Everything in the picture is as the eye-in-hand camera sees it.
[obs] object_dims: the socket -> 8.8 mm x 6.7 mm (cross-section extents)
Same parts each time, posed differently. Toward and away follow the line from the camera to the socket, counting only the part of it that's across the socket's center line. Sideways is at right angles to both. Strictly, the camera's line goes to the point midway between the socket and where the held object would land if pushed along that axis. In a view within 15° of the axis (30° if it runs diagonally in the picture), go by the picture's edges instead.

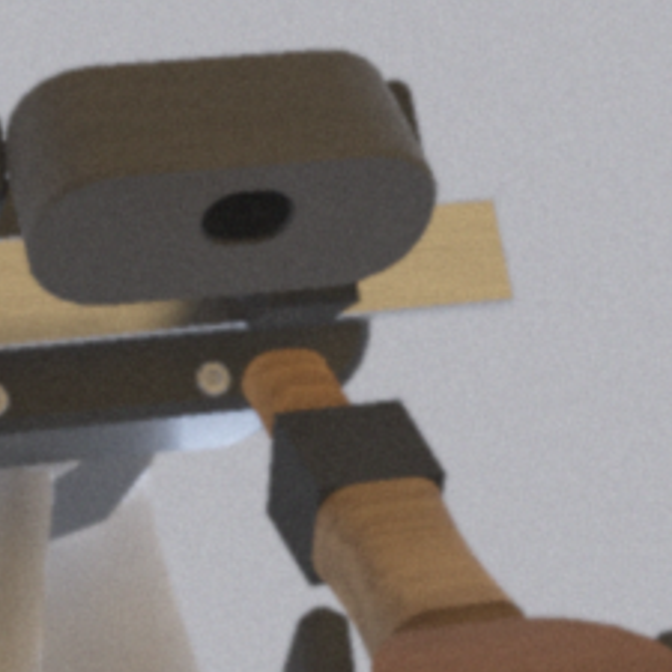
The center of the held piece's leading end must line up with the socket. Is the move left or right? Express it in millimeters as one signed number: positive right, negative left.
2.0
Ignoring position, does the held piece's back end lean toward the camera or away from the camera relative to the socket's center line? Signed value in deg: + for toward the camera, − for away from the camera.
15
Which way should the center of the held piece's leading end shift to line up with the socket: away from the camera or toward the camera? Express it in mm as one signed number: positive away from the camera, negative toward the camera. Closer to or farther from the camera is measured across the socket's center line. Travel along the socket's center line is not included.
-5.4
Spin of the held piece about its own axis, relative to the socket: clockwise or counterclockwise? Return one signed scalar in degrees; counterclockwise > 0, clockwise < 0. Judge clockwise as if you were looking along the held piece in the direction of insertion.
0
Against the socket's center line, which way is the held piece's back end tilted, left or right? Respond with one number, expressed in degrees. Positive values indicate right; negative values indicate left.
7

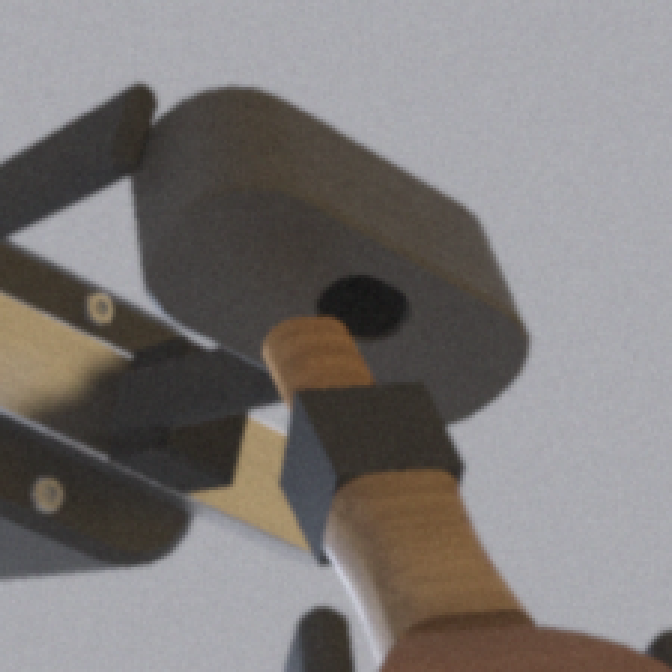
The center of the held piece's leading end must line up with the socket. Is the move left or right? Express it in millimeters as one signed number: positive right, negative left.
5.9
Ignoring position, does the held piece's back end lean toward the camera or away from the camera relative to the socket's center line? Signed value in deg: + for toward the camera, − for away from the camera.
2
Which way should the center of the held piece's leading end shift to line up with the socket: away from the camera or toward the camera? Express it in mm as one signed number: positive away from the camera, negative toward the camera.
2.7
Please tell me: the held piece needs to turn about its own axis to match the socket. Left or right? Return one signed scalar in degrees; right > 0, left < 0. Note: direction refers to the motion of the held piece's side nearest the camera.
32
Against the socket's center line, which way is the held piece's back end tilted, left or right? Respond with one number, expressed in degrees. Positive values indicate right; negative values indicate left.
8

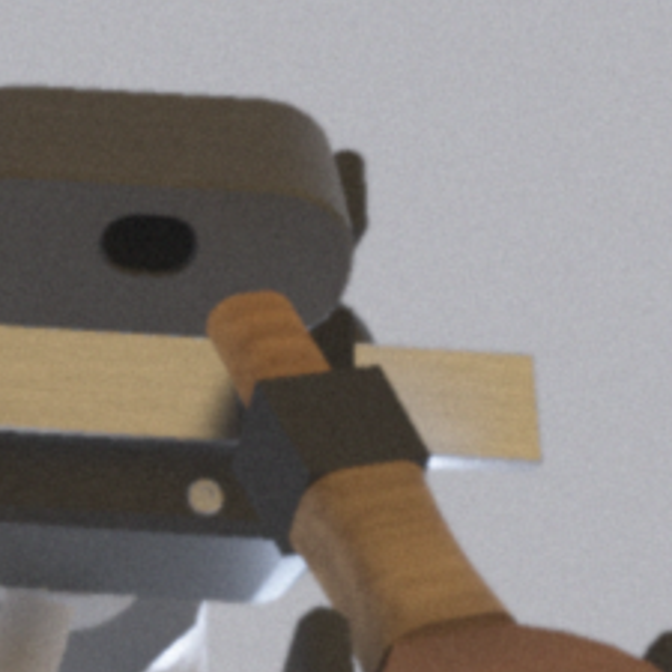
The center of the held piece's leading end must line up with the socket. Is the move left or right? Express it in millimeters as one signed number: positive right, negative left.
-8.4
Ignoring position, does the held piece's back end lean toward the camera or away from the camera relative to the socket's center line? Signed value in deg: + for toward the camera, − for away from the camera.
-6
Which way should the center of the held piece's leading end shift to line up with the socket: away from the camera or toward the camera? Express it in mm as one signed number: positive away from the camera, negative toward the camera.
-1.6
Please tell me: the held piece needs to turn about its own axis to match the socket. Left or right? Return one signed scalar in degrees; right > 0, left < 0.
-3
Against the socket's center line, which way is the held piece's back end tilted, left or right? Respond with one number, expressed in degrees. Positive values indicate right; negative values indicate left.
17

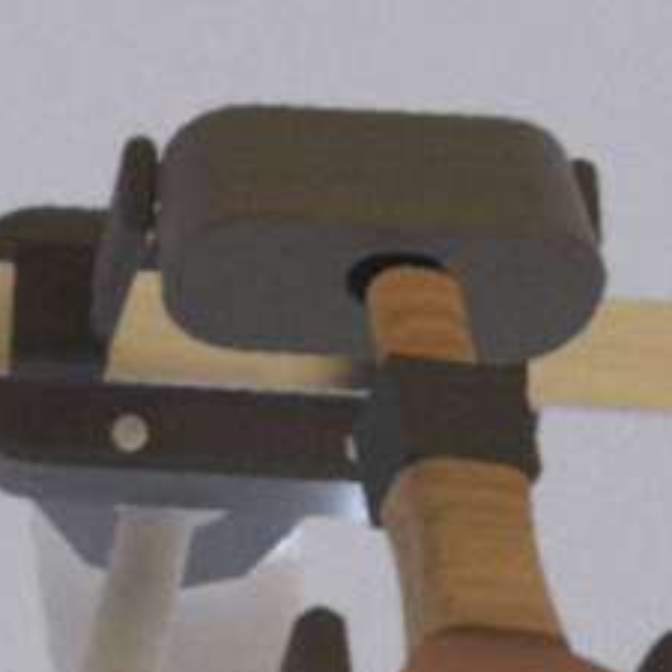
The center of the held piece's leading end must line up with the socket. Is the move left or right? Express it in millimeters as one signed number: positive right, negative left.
-1.2
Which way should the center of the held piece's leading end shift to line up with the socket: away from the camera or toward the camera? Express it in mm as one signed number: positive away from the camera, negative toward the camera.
3.6
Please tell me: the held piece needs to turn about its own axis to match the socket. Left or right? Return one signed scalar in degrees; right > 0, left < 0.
-6
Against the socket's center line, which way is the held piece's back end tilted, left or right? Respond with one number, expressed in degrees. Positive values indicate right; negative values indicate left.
0

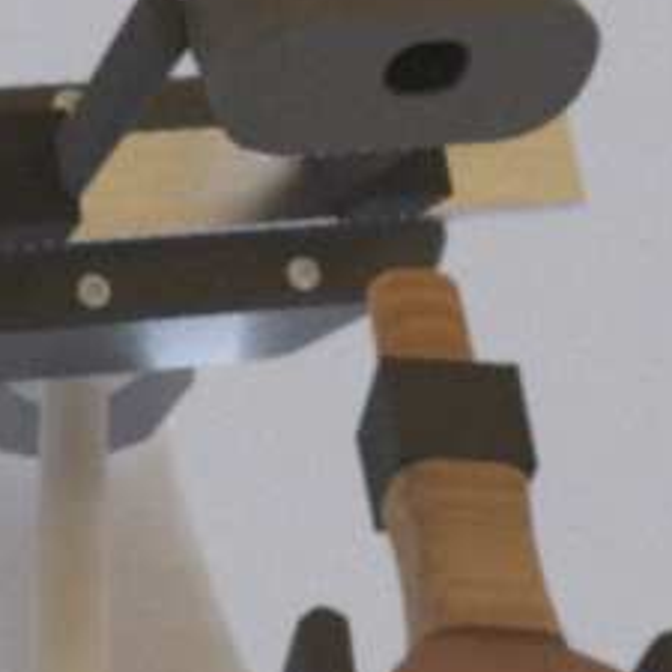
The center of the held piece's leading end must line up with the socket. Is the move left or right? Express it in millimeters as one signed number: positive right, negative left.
11.0
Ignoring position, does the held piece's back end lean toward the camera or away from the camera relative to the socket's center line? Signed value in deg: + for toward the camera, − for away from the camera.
8
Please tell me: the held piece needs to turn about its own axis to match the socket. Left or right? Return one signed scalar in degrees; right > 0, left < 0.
2
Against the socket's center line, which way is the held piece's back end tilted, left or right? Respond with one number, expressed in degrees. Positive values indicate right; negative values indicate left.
-10

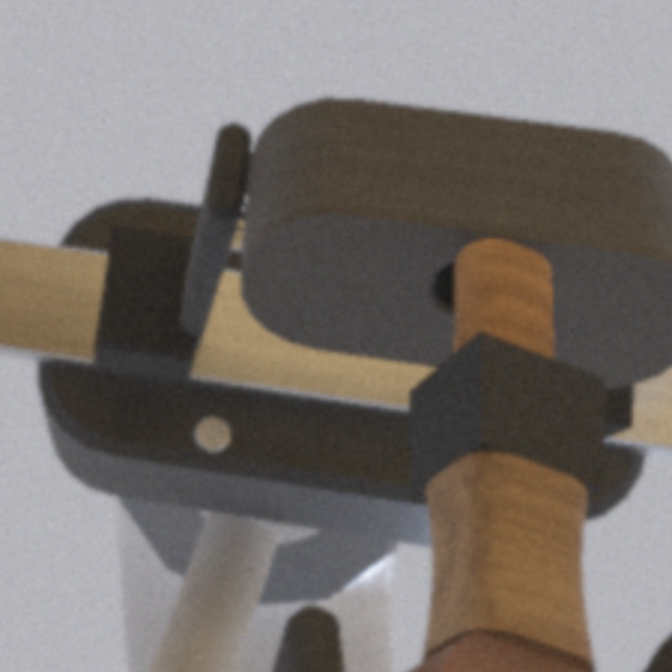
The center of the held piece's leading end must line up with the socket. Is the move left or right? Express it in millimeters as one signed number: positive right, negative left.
-1.8
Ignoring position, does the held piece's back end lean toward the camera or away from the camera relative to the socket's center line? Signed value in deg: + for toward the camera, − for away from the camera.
-7
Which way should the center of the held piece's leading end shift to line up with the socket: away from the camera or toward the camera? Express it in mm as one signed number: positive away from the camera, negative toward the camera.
5.5
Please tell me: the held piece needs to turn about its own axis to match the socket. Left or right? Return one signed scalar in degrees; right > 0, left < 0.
-19
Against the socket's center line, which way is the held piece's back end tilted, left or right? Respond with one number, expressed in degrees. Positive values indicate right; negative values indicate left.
-4

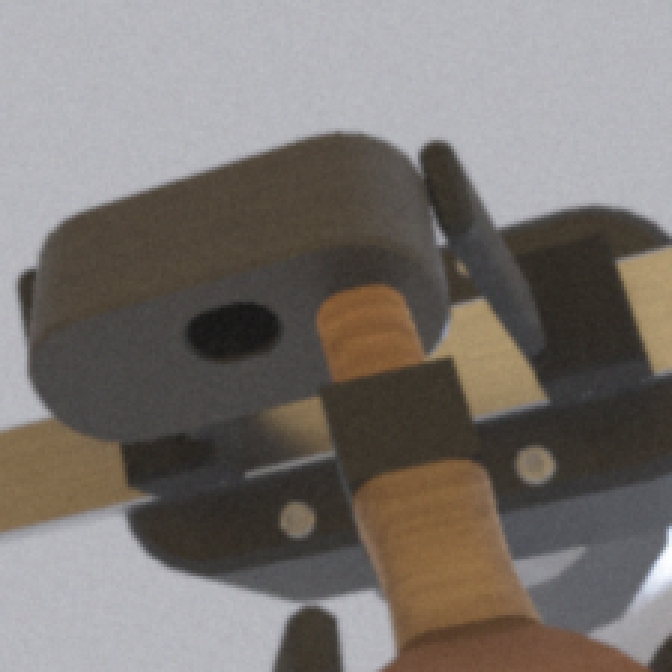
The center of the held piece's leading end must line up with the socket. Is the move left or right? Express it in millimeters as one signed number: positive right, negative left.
-11.6
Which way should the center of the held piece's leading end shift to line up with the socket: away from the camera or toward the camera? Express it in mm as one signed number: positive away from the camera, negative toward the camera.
4.0
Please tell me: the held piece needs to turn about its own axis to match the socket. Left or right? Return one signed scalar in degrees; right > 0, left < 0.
-9
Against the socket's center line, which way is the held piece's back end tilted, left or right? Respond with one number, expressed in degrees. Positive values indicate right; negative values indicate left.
7
